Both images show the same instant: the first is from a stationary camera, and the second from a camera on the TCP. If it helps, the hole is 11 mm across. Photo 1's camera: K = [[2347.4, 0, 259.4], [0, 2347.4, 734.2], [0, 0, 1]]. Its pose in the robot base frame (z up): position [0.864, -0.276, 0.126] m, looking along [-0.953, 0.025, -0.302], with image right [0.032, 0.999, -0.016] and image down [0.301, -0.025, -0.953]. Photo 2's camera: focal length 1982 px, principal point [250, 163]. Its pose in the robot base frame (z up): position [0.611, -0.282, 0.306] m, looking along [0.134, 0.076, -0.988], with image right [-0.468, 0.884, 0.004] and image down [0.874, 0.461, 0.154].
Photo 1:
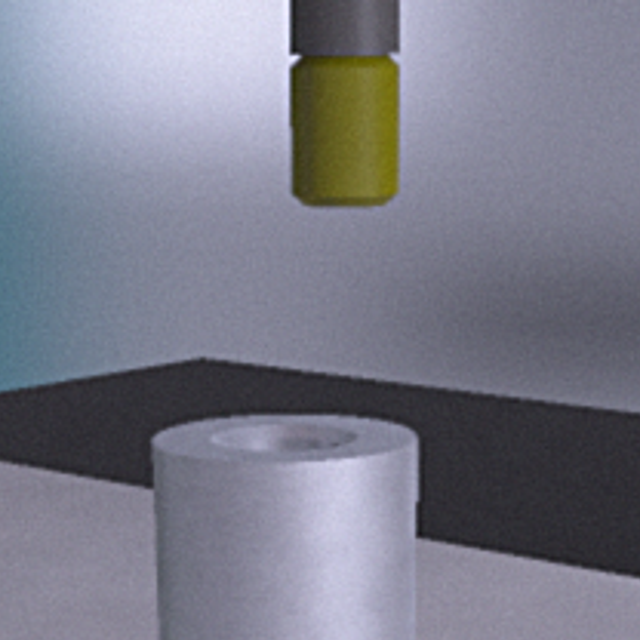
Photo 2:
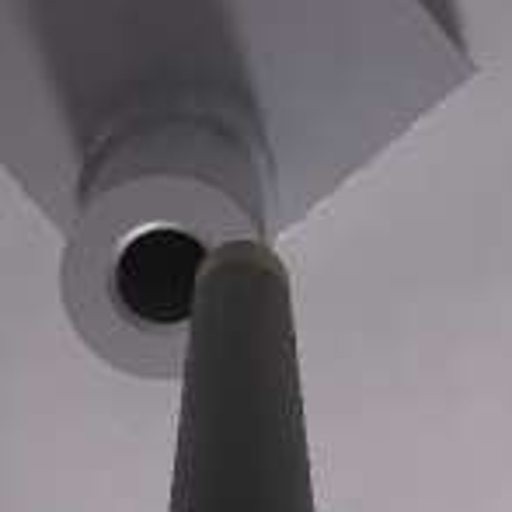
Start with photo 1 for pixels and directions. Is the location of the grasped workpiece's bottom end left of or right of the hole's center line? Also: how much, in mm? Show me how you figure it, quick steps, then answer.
Leading end at [345, 204], hole at [284, 437]
Gap along the axis ≈ 19.6 mm
Pushed straight in, it lands at [346, 421]
Its miss has a component of 61.9 px right
Scale that way ≈ 11.04 px/mm
Offset = 61.9 / 11.04 = 5.6 mm
=> Right, 5.6 mm
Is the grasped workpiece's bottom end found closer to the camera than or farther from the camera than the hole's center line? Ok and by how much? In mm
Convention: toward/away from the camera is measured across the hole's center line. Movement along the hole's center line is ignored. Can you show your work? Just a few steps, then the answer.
Photo 1: leading end at [345, 204], hole at [284, 437]
Photo 2: leading end at [241, 284], hole at [164, 278]
Let g be the gap along the axis, d the offset away from photo 1's camera, and s the offset to the right in photo 1
s ≈ 5.6 mm
In photo 1 it looks 20.6 mm out along the axis: 0.98 g + 0.18 d = 20.6
In photo 2 it looks -0.8 mm out along the axis: 0.21 g - 0.92 d + 0.34 s = -0.8
Solving: g = 19.7 mm, d = 7.4 mm
=> Farther, 7.4 mm
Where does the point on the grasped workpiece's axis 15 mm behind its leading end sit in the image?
[344, 29]
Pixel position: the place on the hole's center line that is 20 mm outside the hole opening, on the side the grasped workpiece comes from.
[281, 208]
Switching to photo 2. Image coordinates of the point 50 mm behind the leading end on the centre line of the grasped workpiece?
[241, 424]
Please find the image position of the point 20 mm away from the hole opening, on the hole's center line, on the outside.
[156, 319]
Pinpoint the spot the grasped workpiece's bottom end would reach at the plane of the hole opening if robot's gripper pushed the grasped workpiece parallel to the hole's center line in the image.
[241, 247]
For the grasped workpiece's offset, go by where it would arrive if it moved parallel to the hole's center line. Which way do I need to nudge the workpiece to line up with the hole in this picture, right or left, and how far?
Left, 8.7 mm
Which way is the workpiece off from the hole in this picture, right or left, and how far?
Right, 8.7 mm
